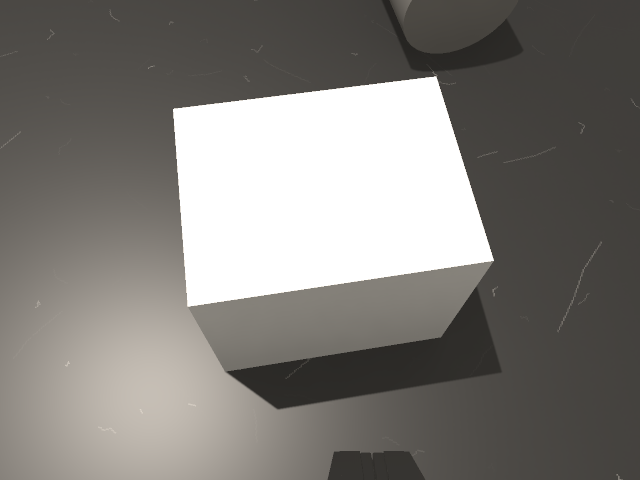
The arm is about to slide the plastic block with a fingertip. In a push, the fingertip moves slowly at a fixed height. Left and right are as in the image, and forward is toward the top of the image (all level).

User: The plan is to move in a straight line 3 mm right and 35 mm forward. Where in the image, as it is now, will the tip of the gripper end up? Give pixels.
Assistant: (381, 282)

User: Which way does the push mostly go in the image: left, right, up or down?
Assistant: up

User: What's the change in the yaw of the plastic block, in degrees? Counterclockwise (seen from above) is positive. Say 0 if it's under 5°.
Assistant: 10
